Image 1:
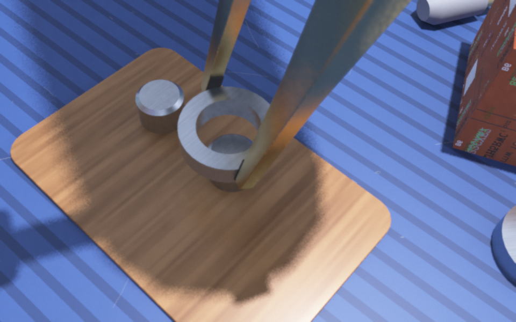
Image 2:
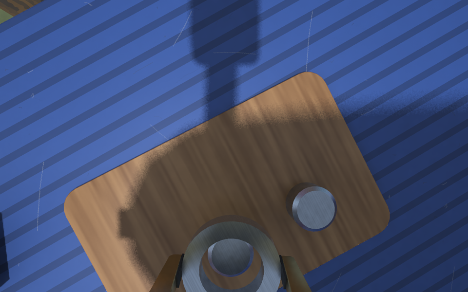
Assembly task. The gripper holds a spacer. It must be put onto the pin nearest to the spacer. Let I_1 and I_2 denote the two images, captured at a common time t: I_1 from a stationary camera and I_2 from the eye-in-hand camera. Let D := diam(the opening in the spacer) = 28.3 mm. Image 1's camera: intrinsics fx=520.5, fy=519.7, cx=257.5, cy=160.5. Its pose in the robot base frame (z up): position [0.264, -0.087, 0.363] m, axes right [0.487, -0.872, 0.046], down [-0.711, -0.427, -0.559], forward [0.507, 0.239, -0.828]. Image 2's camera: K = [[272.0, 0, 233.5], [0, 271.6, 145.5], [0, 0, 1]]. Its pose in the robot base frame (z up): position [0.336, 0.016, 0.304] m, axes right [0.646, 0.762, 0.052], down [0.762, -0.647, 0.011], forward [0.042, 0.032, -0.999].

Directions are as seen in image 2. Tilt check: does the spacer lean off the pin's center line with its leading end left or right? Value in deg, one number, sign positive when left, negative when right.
-3

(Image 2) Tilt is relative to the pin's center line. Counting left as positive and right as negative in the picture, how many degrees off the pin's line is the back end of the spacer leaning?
3°

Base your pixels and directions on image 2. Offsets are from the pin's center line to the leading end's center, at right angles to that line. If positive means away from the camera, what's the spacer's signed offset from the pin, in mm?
-2 mm

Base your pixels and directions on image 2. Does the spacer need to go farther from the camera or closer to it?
Farther from the camera, by 2 mm.

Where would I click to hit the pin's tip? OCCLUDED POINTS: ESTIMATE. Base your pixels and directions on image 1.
(232, 151)

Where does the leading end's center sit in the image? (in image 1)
(228, 140)

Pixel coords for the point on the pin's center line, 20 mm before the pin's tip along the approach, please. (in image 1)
(232, 124)

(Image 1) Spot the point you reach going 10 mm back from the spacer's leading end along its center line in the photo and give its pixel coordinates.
(228, 127)

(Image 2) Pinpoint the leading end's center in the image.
(231, 260)

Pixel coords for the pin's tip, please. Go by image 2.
(230, 255)

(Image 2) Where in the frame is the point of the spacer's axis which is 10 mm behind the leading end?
(231, 269)

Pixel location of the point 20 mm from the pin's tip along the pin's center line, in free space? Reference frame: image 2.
(232, 274)

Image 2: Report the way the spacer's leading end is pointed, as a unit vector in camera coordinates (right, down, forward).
[0.00, -0.01, 1.00]

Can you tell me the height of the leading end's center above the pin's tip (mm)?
10

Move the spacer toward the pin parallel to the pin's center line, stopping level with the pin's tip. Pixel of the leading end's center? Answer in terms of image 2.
(230, 251)

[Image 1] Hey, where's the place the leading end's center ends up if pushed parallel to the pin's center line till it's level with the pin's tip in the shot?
(228, 152)

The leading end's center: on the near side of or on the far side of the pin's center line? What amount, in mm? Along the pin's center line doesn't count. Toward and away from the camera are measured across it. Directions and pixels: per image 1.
1 mm to the near side
